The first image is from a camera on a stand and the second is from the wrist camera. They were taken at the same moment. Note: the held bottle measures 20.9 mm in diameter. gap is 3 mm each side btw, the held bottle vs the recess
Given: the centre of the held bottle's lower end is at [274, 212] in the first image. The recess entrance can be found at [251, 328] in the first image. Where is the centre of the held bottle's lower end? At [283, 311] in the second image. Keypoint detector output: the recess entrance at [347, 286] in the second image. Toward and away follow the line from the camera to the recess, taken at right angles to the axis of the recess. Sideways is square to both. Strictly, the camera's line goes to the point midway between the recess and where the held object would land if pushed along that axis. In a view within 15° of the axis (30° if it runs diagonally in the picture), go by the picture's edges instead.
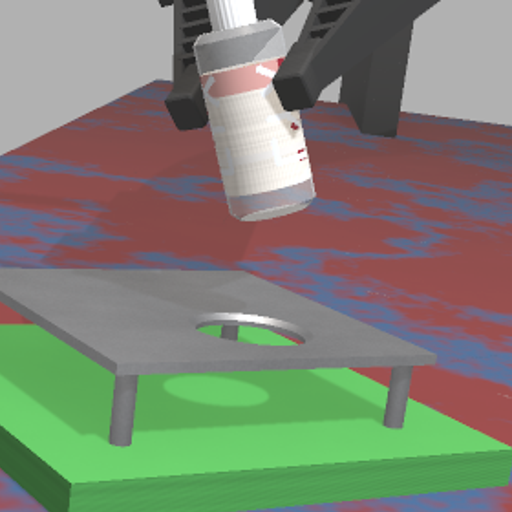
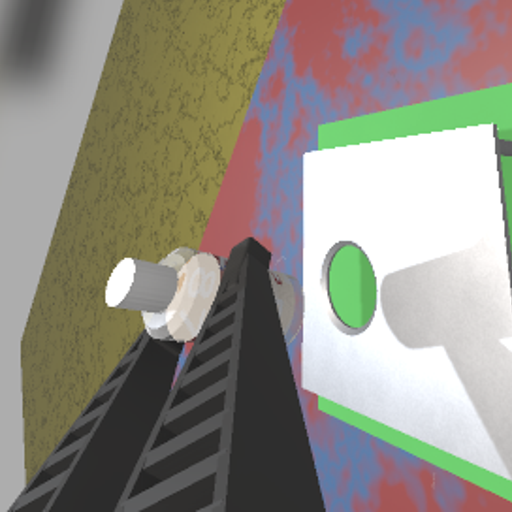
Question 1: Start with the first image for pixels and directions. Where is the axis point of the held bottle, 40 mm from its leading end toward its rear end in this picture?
[238, 42]
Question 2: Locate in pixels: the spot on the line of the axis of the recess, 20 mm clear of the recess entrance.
[261, 247]
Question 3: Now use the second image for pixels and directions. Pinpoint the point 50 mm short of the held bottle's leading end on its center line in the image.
[141, 285]
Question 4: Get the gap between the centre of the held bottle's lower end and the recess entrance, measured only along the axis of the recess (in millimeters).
28.2 mm
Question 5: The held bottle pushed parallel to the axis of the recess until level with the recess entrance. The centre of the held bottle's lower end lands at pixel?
[350, 297]
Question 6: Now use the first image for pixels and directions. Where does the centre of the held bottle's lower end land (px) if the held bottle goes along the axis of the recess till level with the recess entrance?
[259, 326]
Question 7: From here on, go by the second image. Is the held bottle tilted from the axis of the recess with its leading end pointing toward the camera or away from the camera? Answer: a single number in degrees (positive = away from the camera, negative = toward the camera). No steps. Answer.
14
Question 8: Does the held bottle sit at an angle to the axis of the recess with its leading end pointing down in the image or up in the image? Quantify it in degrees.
Down, 14 degrees
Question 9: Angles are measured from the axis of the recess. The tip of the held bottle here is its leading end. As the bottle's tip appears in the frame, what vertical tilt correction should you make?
Tip tilted up
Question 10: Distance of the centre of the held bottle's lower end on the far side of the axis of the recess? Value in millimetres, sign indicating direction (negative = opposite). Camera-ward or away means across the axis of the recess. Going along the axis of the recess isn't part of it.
-1.1
